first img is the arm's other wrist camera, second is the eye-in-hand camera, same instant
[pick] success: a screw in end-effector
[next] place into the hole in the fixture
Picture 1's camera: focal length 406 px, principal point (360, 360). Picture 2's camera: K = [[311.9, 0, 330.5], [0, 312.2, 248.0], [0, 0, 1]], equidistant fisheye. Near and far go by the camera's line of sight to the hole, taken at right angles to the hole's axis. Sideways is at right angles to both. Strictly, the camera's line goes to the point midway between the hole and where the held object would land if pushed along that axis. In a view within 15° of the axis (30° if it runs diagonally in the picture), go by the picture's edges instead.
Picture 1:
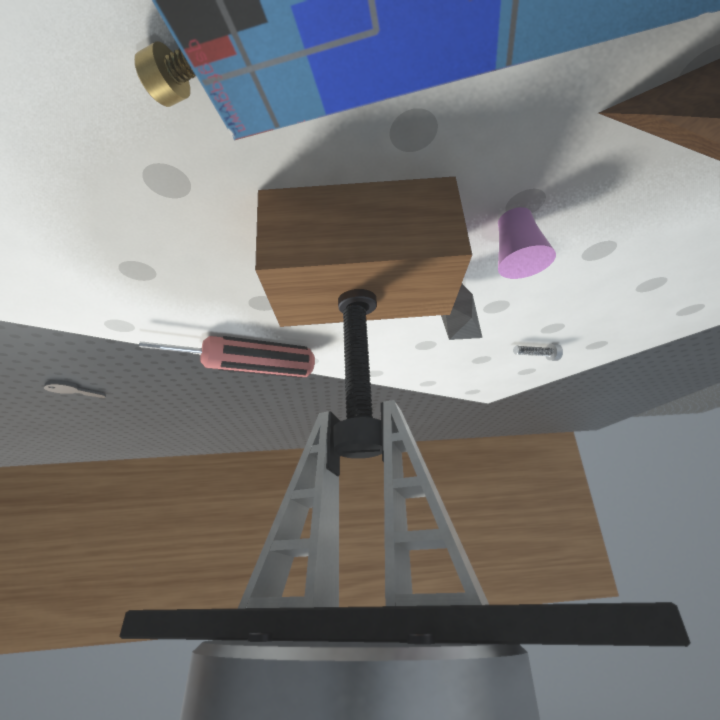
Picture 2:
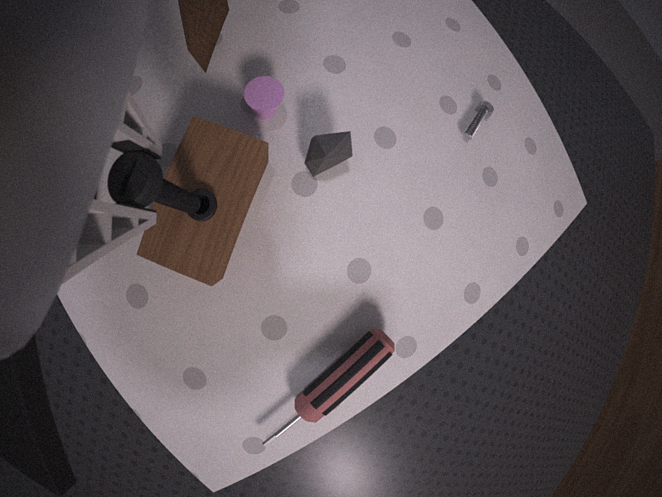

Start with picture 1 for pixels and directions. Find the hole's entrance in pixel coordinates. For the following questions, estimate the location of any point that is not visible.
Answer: (357, 307)
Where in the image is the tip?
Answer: (354, 311)
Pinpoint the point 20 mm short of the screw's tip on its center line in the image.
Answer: (356, 362)
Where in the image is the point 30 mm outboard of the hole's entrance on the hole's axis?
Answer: (364, 389)
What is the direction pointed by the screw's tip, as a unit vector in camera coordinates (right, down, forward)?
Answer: [-0.05, -0.86, 0.50]
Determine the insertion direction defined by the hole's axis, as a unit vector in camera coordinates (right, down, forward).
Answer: [-0.07, -0.92, 0.38]
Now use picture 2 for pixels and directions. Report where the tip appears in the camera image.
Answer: (191, 204)
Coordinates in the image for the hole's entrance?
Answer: (200, 204)
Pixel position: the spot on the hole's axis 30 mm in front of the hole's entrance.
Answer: (180, 192)
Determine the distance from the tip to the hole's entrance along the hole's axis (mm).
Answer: 2.9
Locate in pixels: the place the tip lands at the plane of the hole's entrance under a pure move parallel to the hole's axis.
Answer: (193, 205)
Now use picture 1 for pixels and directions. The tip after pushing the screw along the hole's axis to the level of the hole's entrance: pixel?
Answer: (353, 304)
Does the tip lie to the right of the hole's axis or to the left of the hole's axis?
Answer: left
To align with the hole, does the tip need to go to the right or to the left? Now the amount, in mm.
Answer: 1.2 mm right
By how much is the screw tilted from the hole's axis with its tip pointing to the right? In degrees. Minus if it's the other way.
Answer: 1
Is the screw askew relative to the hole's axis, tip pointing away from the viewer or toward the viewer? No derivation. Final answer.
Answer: away
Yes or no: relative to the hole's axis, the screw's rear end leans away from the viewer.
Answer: no
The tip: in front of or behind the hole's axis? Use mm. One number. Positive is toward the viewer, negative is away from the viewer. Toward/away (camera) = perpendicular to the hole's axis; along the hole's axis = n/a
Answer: 2.6
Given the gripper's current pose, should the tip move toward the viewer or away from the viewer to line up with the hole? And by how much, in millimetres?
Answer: 2.6 mm away
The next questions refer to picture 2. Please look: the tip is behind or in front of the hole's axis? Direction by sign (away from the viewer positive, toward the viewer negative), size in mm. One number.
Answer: 2.4
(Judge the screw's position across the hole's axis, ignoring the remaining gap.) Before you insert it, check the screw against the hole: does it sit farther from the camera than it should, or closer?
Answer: Farther
